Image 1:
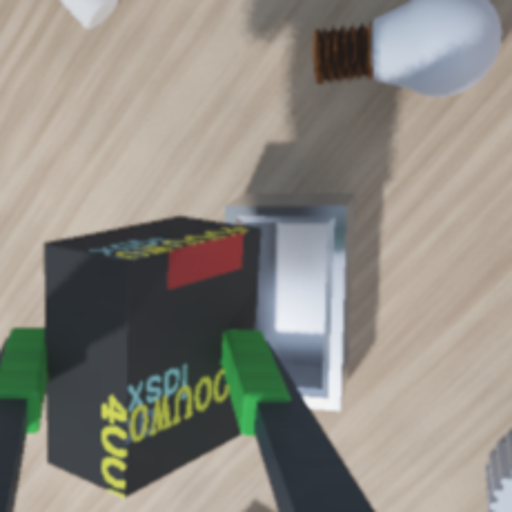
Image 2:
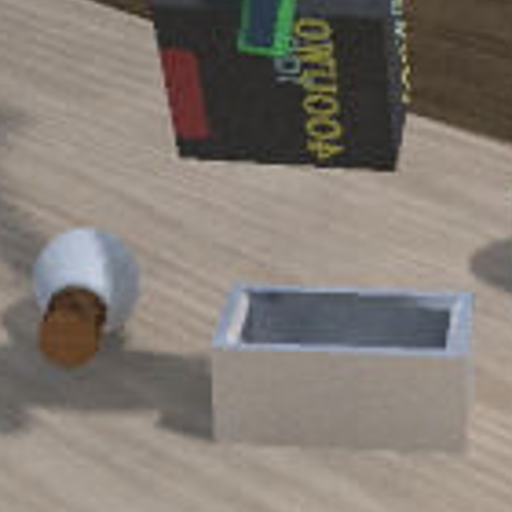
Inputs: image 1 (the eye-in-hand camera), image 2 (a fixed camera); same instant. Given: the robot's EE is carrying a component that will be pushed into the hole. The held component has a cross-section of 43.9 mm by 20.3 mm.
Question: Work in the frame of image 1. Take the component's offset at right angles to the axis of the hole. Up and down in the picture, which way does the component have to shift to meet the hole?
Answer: Down
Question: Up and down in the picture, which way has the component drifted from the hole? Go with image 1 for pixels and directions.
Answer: Up
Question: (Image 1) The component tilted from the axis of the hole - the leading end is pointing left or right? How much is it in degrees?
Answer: Right, 22.0°
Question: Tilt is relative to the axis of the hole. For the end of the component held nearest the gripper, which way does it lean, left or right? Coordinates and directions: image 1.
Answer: left
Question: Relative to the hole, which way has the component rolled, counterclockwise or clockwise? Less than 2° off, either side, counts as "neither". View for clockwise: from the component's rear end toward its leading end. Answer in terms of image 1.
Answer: Clockwise
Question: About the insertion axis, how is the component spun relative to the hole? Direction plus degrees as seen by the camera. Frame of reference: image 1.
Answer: CW 3.6°
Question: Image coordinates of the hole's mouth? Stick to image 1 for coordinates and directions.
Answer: (282, 308)
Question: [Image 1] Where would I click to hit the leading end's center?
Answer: (215, 323)
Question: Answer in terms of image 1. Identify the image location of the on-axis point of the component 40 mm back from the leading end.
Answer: (84, 370)
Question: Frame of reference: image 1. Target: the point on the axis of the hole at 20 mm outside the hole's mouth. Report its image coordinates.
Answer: (269, 329)
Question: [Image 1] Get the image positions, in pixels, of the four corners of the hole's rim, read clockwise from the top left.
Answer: (243, 223), (326, 225), (321, 391), (243, 385)
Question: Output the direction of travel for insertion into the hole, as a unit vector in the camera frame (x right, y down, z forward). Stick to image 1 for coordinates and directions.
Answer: [0.35, -0.28, 0.89]
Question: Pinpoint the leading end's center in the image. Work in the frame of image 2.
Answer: (295, 130)
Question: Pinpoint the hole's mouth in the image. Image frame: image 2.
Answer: (345, 319)
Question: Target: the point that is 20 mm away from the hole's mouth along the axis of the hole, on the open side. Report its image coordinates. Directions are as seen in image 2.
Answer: (343, 234)
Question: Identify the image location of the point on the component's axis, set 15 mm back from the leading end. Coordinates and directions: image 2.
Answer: (288, 75)
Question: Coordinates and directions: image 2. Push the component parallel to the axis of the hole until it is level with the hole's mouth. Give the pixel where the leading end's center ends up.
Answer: (302, 332)
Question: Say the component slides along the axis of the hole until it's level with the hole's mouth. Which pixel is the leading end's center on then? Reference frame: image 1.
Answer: (256, 276)
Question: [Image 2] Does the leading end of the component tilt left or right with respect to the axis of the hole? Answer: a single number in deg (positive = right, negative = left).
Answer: 3.7
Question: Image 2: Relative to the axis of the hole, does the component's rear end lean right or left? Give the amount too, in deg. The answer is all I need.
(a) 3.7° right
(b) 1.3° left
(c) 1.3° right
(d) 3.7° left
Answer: d
